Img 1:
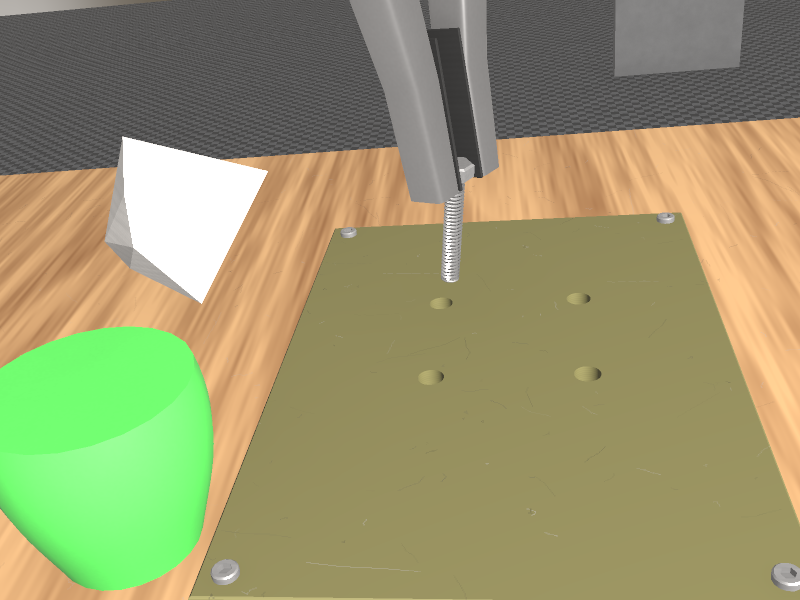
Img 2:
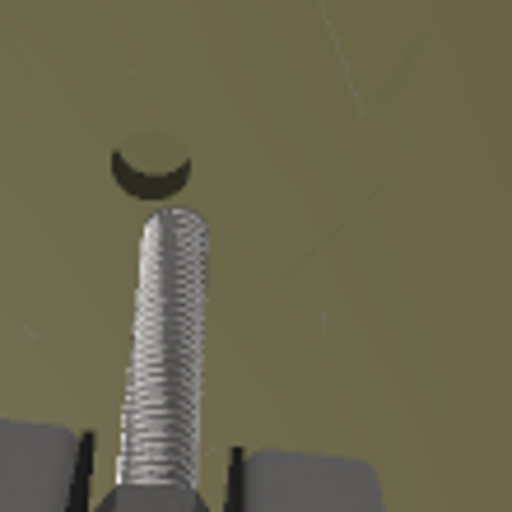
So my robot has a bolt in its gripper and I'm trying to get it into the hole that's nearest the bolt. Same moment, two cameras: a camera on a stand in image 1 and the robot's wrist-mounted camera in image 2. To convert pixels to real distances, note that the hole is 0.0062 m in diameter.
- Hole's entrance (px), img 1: (441, 303)
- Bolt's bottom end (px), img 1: (449, 278)
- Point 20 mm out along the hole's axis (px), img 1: (435, 235)
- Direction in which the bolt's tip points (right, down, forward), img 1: [-0.02, 0.84, 0.55]
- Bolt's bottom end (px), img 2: (176, 230)
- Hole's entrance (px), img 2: (151, 165)
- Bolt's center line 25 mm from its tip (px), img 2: (157, 474)
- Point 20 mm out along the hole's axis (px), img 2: (132, 299)
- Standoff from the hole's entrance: 6.8 mm
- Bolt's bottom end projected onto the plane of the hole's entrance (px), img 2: (181, 188)
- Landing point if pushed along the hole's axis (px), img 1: (451, 300)
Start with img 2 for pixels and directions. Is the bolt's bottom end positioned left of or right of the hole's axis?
Right
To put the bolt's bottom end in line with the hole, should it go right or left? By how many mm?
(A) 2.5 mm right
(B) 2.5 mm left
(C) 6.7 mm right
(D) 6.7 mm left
B
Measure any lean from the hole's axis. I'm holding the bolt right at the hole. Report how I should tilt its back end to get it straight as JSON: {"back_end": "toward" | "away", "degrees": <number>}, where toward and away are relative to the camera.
{"back_end": "toward", "degrees": 8}
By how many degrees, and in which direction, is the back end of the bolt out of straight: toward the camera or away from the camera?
8°, away from the camera
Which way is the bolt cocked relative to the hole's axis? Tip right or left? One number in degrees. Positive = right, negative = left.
-1
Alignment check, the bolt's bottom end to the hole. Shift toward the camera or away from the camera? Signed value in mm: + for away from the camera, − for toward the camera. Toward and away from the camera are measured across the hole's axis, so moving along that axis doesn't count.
-1.7
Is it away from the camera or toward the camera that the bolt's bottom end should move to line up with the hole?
Toward
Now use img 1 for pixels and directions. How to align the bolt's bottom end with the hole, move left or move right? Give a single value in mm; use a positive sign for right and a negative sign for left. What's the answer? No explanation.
-2.9
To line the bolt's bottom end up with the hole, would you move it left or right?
Left
